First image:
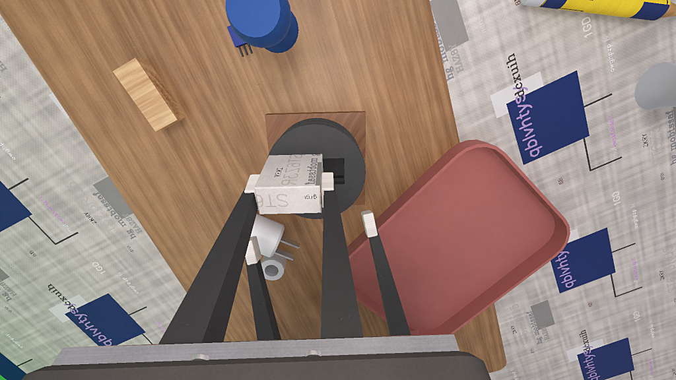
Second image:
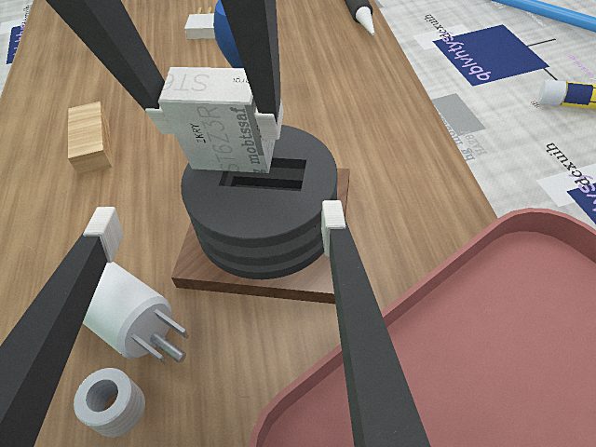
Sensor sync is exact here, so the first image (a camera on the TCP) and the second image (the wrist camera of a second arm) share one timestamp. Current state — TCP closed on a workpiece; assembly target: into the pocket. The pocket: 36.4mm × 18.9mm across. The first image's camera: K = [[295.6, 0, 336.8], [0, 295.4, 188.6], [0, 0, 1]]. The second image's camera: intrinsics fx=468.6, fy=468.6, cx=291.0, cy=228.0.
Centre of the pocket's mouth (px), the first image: (318, 172)
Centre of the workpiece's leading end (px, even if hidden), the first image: (296, 166)
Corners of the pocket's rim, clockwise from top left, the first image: (290, 159), (344, 158), (344, 184), (292, 185)
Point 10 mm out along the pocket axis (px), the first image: (317, 176)
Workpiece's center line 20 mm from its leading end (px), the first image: (293, 180)
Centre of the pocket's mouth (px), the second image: (263, 172)
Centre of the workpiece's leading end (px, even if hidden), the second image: (234, 155)
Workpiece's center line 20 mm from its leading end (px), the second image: (223, 126)
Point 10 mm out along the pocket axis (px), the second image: (260, 156)
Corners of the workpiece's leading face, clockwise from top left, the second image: (202, 139), (273, 143), (267, 172), (194, 168)
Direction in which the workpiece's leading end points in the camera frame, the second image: [0.11, 0.46, 0.88]
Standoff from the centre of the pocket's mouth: 0.004 m
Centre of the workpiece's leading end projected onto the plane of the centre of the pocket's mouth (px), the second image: (235, 161)
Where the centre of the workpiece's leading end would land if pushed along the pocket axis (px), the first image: (297, 164)

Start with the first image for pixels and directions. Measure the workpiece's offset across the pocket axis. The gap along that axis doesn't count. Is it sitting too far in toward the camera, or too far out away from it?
Too far in toward the camera

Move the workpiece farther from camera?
Yes

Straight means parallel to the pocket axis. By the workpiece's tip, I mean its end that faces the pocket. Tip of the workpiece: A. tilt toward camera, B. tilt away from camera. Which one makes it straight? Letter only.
B

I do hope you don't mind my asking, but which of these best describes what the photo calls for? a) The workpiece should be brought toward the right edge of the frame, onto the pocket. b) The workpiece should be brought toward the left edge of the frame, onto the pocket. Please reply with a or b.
a

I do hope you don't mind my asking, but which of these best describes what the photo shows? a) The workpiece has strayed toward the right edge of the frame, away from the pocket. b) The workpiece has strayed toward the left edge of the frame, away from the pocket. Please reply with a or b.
b
